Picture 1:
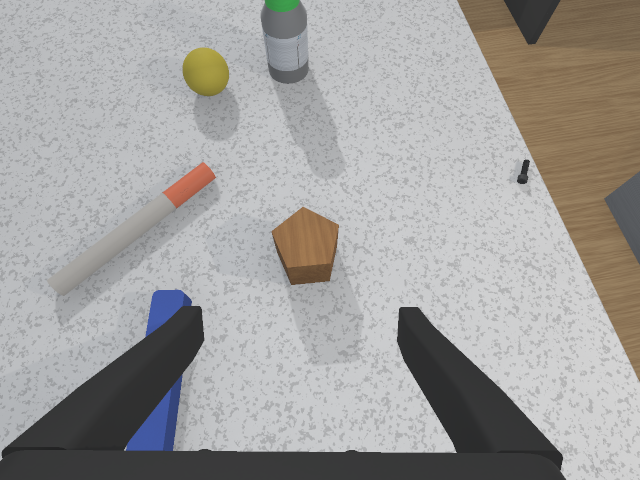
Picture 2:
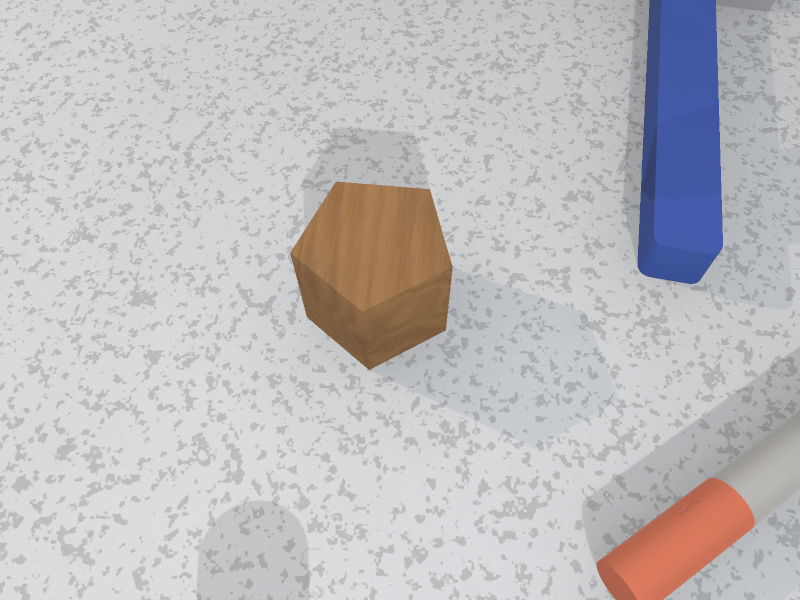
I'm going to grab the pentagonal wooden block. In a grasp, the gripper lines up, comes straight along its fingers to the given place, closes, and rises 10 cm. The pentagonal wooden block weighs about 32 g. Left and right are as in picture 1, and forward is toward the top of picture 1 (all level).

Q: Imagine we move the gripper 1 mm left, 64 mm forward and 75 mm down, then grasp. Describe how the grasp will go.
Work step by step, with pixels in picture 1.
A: Open fingertips: [241, 255] and [370, 255]
Their height above the table: 23 mm
Way in: clear.
The fingers overlap it by 20 mm from their tips.
Width at the pads: 40 mm
Once gripped, the pads press on it about 20° from head-on.
Weight: about 32 g
Center of mass: [307, 248]
The pads can hold that.
Answer: It's held firmly, and lifts cleanly.

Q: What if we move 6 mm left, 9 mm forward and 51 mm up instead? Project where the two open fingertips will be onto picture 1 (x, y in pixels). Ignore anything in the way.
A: [151, 269] and [405, 270]

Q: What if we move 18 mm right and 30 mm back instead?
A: [237, 394] and [446, 395]

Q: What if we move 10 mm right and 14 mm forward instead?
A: [227, 294] and [416, 295]

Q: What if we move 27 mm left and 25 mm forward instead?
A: [153, 272] and [337, 273]

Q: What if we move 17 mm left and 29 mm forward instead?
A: [175, 266] and [359, 266]

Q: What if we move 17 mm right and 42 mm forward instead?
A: [246, 240] and [425, 241]

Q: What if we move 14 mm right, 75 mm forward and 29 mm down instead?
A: [253, 211] and [402, 211]

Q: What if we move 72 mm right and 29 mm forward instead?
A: [357, 265] and [540, 266]
